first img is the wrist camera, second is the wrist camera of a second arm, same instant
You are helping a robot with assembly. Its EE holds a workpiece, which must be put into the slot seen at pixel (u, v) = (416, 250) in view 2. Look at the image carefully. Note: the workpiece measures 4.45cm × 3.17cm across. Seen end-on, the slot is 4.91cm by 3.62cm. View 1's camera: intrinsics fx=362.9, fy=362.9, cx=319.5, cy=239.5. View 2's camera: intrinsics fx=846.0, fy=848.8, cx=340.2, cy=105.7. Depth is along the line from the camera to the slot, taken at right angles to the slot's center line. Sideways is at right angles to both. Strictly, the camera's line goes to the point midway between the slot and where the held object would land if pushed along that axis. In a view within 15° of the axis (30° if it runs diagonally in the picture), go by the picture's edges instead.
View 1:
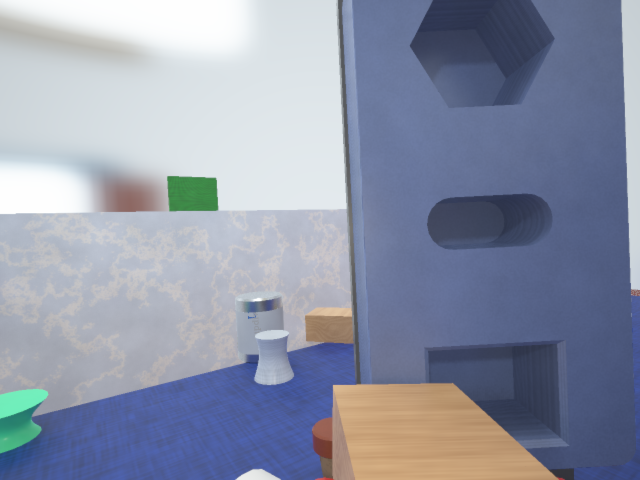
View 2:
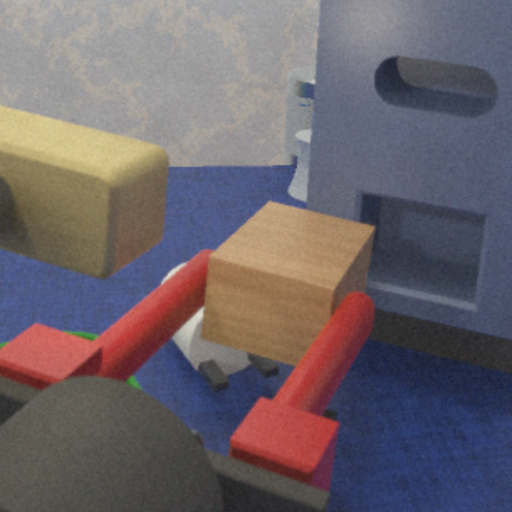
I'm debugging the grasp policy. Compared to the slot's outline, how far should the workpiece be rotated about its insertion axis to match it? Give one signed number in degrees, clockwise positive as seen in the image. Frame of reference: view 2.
-3.5°
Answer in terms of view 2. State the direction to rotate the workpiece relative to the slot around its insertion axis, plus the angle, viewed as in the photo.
counterclockwise, 3.5°
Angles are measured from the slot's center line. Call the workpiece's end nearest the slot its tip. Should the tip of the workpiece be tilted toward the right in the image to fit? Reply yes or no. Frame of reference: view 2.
yes
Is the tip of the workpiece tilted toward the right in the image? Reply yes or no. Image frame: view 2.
no
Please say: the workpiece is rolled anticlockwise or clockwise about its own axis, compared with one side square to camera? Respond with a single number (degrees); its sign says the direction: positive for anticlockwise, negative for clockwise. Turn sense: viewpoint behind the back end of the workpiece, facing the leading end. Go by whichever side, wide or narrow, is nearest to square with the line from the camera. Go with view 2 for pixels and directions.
27.6
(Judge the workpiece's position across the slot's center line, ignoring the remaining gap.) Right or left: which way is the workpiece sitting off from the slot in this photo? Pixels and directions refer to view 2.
left
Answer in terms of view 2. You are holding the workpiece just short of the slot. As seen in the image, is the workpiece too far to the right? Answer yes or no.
No
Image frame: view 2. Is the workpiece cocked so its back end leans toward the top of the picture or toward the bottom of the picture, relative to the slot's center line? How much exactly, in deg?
Up, 1.4°
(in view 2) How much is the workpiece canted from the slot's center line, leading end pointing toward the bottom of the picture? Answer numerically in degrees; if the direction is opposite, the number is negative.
1.4
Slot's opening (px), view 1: (497, 397)
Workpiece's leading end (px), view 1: (393, 427)
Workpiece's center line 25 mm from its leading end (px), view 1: (414, 469)
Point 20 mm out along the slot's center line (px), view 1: (528, 425)
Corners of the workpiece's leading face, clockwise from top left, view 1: (332, 384), (452, 382), (452, 468), (332, 472)
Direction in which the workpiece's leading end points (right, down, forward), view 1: [-0.06, 0.01, 1.00]
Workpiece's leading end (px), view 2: (316, 249)
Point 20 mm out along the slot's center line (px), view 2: (404, 271)
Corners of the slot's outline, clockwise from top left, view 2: (360, 195), (484, 219), (473, 306), (353, 279)
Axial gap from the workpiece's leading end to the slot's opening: 3 mm
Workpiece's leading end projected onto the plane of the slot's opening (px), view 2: (319, 247)
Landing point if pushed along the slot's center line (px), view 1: (391, 423)
